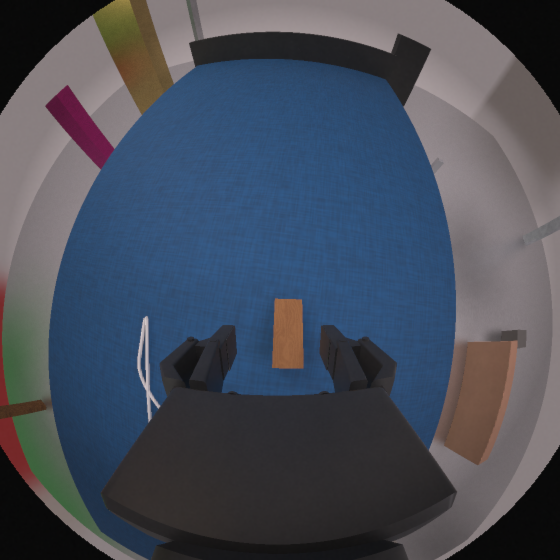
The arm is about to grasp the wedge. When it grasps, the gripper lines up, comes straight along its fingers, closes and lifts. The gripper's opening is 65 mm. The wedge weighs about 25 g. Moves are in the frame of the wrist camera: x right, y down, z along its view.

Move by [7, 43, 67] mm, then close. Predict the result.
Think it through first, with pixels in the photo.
Open fingertips: [256, 358] and [313, 357]
Their height above the table: 10 mm
Way in: clear.
The fingers overlap it by 22 mm from their tips.
Width at the pads: 32 mm
Once gripped, the pads press on it head-on.
Weight: about 25 g
Center of mass: [287, 340]
The pads can hold that.
Answer: It's held firmly, and lifts cleanly.

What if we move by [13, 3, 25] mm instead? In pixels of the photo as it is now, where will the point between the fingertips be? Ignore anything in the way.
[293, 335]

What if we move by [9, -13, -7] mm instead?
[290, 326]

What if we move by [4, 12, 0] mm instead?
[283, 355]

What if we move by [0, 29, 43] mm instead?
[278, 355]
